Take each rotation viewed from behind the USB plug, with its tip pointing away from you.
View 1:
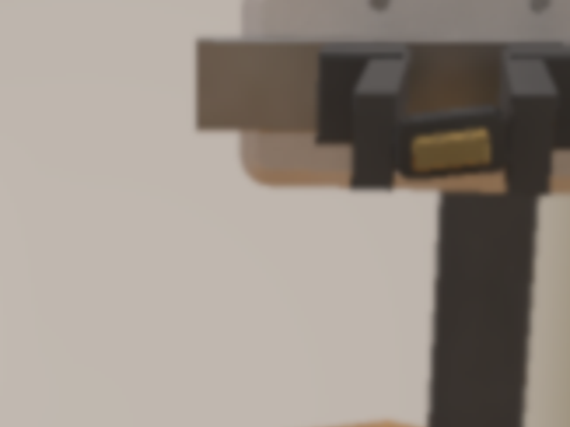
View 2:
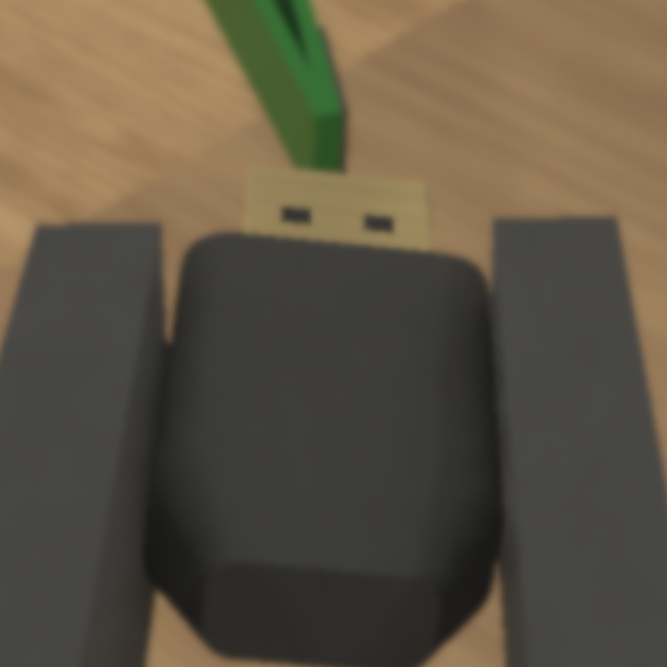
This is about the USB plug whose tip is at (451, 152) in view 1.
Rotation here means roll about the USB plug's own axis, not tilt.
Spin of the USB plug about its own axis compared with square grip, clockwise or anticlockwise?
clockwise
